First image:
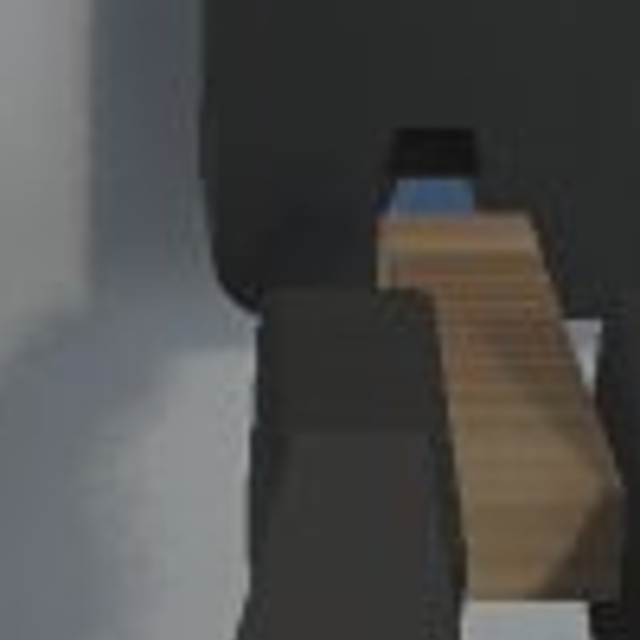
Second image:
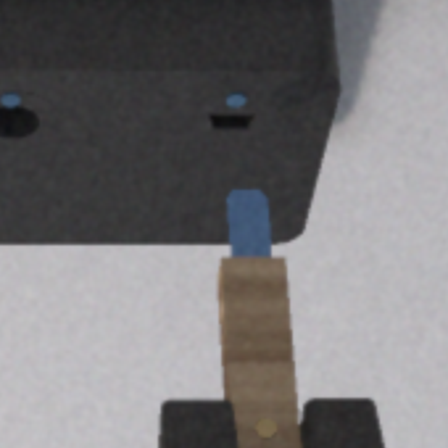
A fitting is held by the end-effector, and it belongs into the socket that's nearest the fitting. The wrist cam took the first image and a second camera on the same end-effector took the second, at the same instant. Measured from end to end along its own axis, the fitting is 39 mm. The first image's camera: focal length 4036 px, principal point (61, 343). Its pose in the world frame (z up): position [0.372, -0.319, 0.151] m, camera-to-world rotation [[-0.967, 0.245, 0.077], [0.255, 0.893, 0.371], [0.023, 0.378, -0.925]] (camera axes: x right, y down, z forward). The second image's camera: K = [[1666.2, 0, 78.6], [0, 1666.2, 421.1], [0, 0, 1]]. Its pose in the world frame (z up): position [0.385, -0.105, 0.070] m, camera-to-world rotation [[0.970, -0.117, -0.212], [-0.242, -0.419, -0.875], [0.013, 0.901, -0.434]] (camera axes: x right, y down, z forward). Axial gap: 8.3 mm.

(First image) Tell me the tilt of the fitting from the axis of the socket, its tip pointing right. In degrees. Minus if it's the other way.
0
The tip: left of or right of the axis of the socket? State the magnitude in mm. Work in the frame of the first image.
Left, 1 mm
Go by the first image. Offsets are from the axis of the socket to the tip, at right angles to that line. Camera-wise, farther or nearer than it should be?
Nearer
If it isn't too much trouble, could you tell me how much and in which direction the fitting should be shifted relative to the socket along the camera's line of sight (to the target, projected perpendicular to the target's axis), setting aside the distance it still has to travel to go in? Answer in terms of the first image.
1 mm away from the camera
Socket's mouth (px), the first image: (433, 154)
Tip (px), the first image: (430, 192)
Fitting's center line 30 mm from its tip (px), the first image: (507, 449)
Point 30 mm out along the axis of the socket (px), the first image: (510, 393)
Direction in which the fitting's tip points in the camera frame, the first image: [-0.02, -0.38, 0.93]
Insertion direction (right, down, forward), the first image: [-0.02, -0.38, 0.93]
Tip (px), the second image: (245, 193)
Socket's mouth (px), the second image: (231, 122)
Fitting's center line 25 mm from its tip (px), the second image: (261, 408)
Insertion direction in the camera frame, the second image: [-0.01, -0.90, 0.43]
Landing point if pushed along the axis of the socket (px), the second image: (241, 128)
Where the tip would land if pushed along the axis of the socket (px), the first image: (412, 133)
